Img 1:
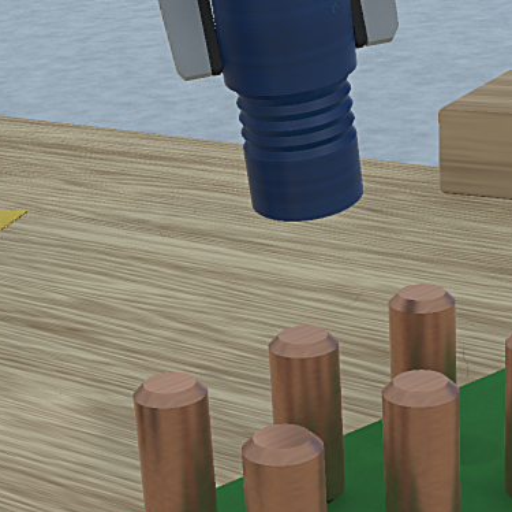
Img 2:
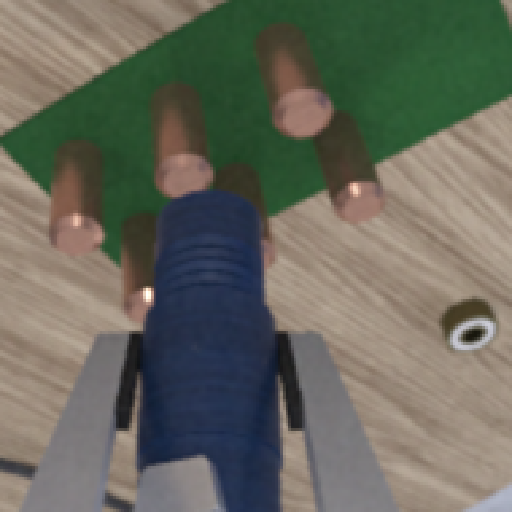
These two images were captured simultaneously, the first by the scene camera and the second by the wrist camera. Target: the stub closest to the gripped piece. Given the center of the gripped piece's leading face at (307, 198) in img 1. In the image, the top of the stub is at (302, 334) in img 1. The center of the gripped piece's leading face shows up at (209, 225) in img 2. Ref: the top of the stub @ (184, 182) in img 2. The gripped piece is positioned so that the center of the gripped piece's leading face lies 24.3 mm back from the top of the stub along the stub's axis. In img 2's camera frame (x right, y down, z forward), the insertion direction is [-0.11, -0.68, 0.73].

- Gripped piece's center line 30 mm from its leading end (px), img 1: (286, 44)
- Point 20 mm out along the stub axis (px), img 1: (297, 234)
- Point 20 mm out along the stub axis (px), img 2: (191, 241)
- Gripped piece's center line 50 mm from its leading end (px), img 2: (209, 449)
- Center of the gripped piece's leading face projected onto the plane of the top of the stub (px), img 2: (199, 153)
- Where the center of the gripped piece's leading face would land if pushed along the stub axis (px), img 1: (313, 318)
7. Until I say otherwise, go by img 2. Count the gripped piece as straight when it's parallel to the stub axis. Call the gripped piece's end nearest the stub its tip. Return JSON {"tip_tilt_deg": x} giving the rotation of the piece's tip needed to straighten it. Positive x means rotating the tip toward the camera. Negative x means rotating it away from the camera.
{"tip_tilt_deg": -5.5}
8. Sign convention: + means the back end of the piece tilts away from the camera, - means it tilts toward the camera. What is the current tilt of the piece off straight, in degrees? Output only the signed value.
+5.5
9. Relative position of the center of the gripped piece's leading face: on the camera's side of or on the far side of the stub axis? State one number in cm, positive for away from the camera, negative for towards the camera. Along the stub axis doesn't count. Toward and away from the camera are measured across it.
-0.77
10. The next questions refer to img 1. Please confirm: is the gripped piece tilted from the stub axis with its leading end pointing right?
Yes
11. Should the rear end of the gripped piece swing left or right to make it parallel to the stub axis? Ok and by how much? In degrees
Right, 4.6°
